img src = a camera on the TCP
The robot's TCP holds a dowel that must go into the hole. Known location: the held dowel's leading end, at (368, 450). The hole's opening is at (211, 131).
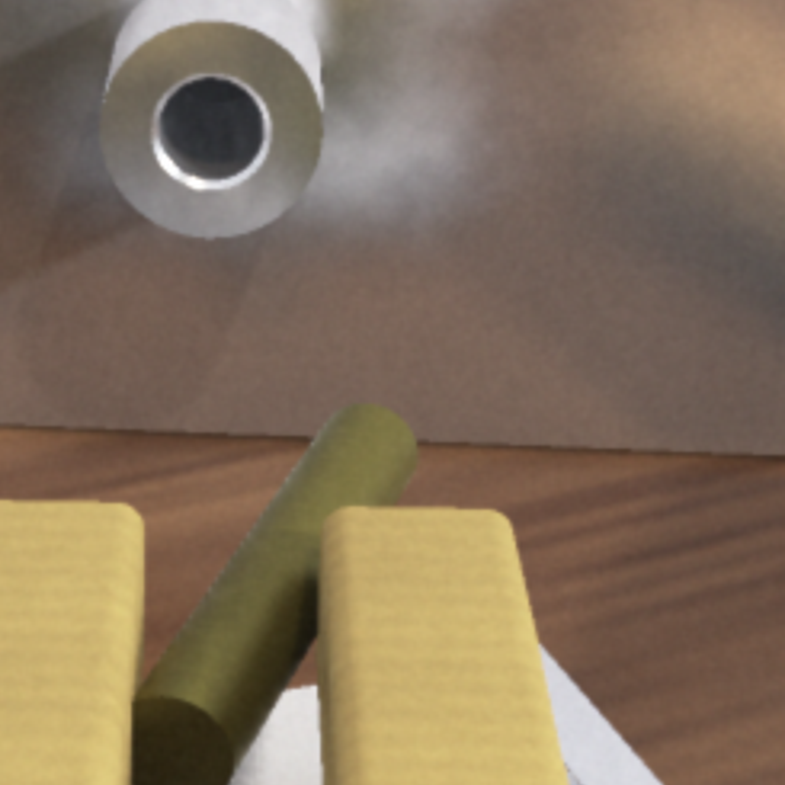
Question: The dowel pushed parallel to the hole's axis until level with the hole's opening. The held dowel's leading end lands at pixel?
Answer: (359, 309)

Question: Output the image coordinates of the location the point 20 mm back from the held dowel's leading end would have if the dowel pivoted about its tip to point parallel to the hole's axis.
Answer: (379, 610)

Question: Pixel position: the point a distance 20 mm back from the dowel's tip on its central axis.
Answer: (277, 591)

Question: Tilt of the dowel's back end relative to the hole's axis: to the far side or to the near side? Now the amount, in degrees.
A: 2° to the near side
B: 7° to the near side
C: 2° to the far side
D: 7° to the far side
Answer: A

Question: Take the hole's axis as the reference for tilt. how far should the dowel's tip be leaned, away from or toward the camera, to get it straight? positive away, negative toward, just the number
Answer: -2°

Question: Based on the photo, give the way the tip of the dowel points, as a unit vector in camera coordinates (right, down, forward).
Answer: [0.32, -0.47, 0.82]

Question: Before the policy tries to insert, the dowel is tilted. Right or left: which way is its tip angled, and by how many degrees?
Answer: Right, 16 degrees

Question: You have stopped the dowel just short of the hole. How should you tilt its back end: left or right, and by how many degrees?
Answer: Right, 16°

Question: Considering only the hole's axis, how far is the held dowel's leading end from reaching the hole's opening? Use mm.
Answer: 22.8 mm

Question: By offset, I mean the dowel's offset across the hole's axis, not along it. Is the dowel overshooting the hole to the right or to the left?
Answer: right

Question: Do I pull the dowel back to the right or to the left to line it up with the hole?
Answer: left

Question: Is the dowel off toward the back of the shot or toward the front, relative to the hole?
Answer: Toward the back

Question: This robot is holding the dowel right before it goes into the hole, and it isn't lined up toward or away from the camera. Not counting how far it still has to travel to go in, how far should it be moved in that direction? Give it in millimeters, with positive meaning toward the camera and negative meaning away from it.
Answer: +12.9 mm

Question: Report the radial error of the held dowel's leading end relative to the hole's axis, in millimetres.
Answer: 16.5
